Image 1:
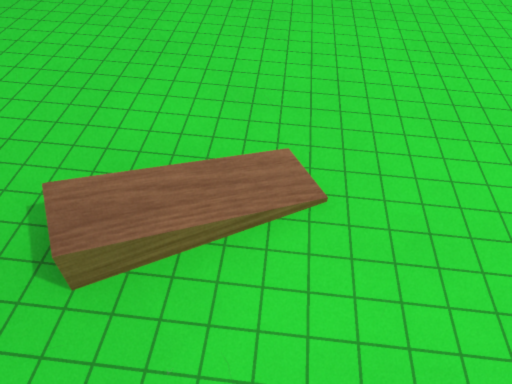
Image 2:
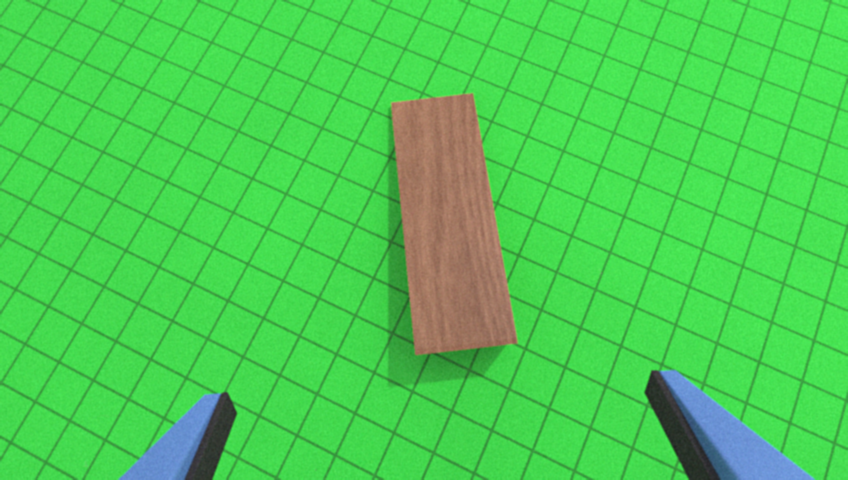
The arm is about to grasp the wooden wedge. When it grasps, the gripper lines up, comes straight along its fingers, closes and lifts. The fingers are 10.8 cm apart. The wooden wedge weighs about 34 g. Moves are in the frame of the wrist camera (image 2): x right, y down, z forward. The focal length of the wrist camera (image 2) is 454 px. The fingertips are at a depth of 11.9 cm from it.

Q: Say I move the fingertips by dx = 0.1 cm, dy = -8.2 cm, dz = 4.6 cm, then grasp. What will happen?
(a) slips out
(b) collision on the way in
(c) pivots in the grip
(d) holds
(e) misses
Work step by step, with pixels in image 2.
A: Open fingertips: (289, 131) and (586, 113)
Their height above the table: 4.5 cm
Way in: clear.
Between the pads: nothing. They close 3.9 cm to the side of it.
Answer: e
